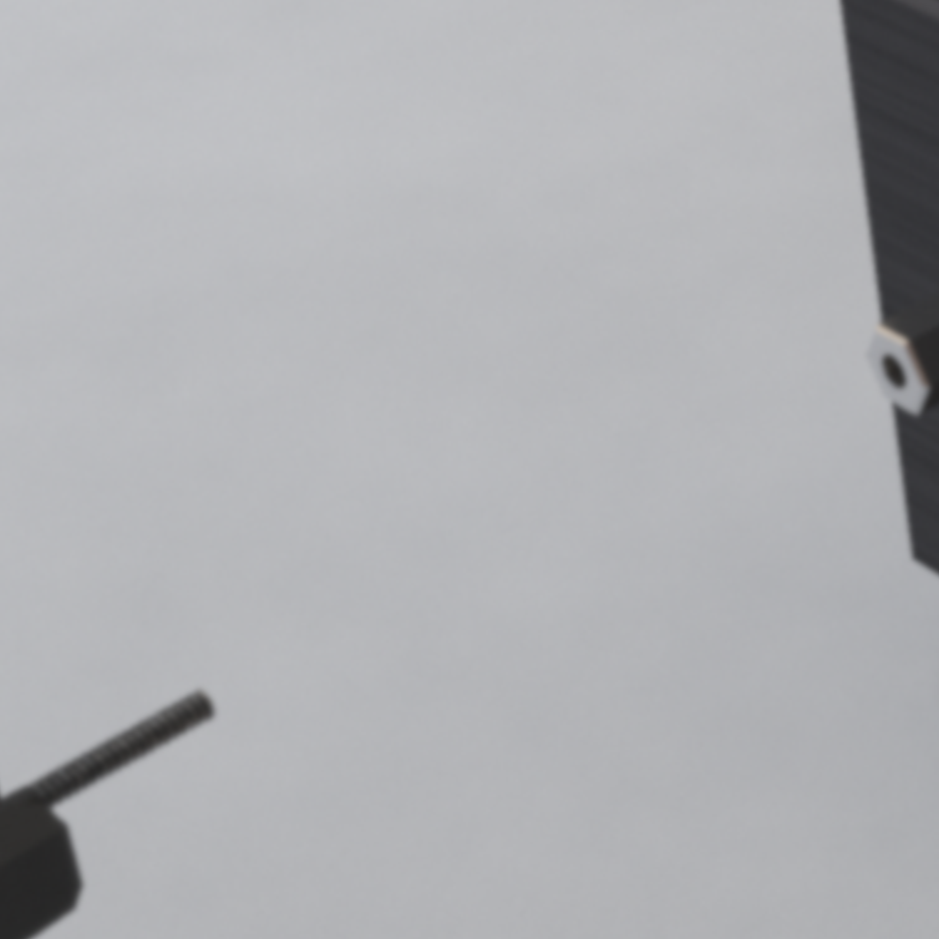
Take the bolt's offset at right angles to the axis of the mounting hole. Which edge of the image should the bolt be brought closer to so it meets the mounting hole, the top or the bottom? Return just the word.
bottom

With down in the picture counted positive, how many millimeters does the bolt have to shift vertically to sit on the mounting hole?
1.8 mm

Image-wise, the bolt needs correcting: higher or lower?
Lower

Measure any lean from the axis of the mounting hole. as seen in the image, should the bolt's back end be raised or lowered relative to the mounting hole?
it should be raised.

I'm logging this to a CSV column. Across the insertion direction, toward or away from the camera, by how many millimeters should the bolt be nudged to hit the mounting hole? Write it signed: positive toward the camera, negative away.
-1.1

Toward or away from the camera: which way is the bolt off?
Toward the camera
